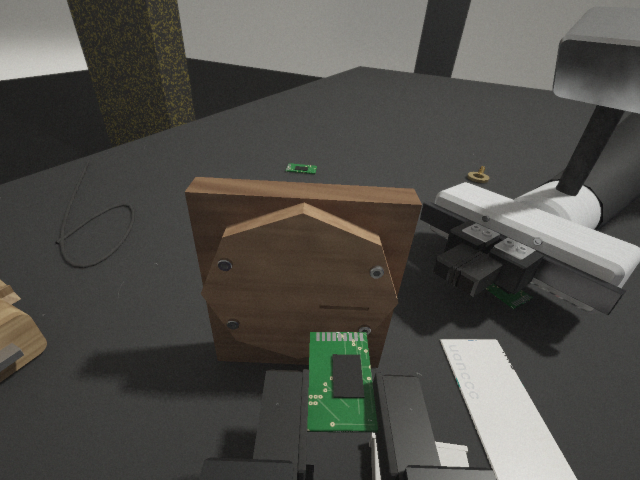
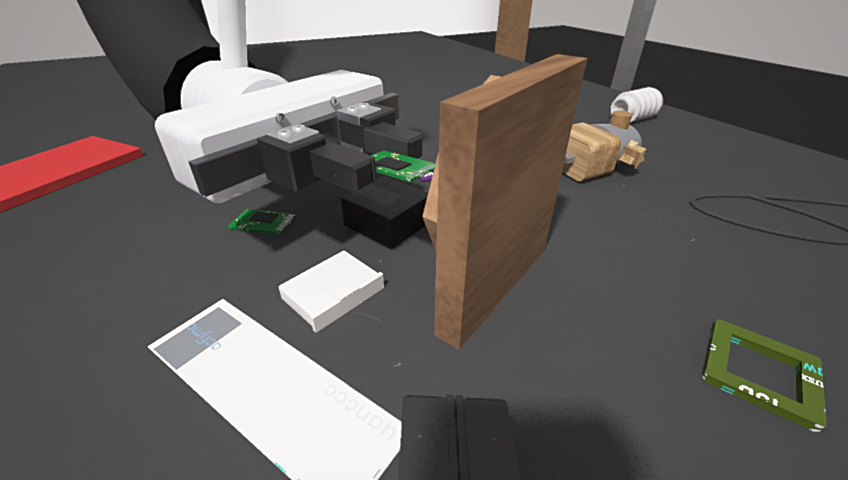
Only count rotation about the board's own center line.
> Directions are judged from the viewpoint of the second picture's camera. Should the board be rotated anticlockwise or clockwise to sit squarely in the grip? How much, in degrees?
Anticlockwise, 4°
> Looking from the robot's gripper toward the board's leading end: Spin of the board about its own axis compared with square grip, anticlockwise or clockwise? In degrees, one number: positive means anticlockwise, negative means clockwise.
4
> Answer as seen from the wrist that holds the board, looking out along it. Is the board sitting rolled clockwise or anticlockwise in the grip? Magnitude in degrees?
Anticlockwise, 4°
